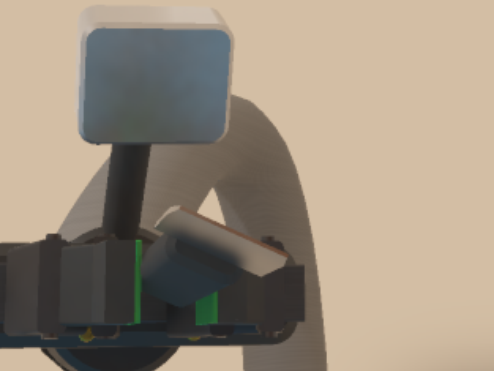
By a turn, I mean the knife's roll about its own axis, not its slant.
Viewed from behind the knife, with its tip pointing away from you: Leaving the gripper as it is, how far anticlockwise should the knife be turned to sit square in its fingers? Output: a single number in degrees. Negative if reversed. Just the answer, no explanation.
-24
